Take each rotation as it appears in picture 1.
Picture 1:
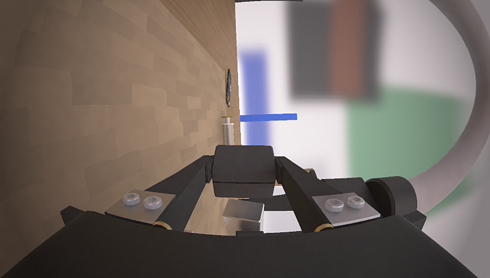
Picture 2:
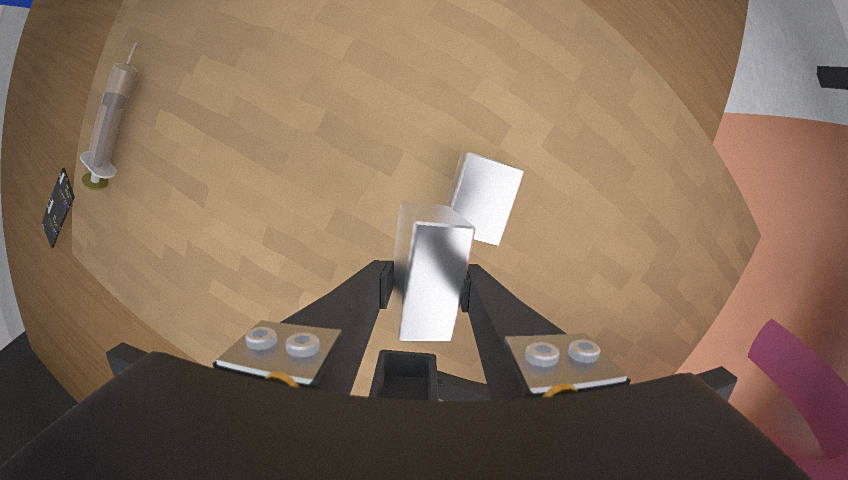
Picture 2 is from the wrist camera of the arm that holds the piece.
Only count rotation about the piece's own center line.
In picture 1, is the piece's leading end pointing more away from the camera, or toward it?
toward

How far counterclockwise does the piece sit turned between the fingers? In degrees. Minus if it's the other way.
-13.2

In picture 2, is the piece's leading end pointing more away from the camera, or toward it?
away
